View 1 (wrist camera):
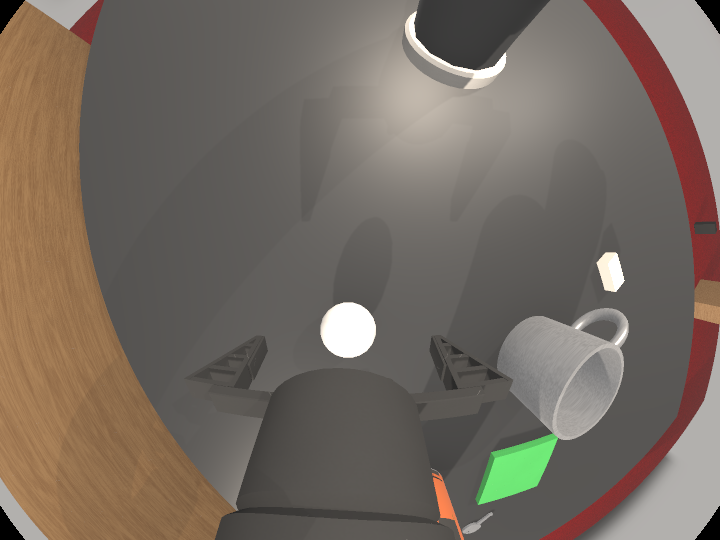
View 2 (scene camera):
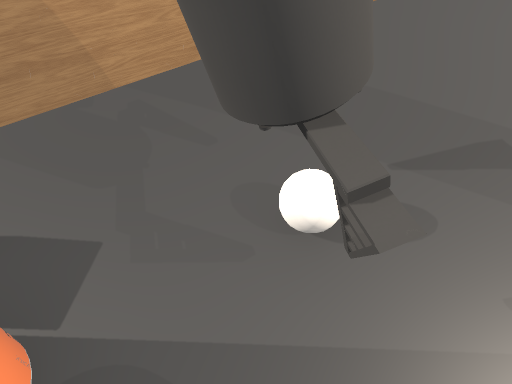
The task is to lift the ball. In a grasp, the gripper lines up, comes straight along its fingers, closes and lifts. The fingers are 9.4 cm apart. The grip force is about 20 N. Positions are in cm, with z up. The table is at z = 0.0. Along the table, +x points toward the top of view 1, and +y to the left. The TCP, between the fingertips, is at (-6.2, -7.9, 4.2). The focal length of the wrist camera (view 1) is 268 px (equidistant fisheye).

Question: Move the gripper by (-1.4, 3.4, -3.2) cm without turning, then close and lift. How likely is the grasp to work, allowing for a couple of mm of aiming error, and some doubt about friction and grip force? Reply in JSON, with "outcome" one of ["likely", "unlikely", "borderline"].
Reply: {"outcome": "unlikely"}
